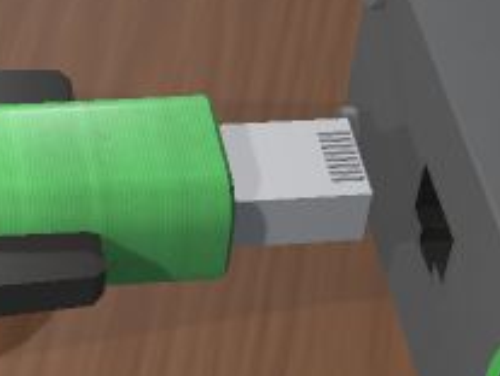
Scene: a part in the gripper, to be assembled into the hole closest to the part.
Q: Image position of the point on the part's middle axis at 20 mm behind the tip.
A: (170, 188)
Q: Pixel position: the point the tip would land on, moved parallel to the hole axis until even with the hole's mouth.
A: (440, 173)
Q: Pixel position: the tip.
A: (357, 178)
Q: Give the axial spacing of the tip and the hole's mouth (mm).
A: 9.1 mm
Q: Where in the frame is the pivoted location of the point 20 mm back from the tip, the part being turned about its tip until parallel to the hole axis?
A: (170, 188)
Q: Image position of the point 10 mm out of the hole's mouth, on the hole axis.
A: (344, 228)
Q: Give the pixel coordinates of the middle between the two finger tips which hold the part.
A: (87, 181)
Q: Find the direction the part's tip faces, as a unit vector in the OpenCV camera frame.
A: [0.98, -0.07, 0.17]
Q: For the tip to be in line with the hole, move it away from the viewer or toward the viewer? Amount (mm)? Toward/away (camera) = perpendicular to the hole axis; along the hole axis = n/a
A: away, 3.2 mm
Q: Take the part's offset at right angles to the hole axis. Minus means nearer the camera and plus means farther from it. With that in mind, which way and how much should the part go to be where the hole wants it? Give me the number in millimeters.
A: +3.2 mm
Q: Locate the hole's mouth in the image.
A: (433, 223)
